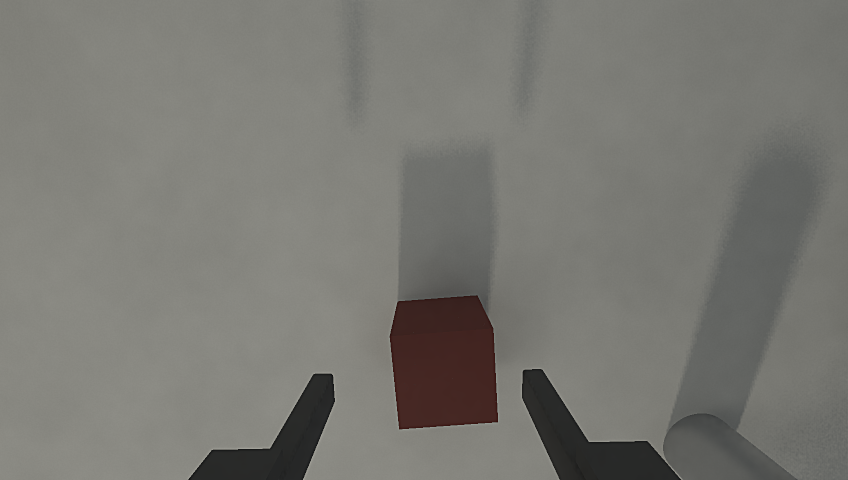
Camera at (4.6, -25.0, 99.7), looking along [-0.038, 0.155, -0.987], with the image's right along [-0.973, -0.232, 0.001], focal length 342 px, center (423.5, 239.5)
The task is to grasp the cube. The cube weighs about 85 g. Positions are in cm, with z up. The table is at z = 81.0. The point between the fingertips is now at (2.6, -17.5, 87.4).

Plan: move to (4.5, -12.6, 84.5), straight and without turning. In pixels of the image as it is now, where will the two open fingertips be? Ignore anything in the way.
(292, 433) and (439, 430)

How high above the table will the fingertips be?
3.5 cm

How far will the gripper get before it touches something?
About 3.8 cm

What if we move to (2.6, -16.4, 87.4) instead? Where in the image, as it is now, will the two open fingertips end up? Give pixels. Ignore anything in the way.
(329, 411) and (513, 408)
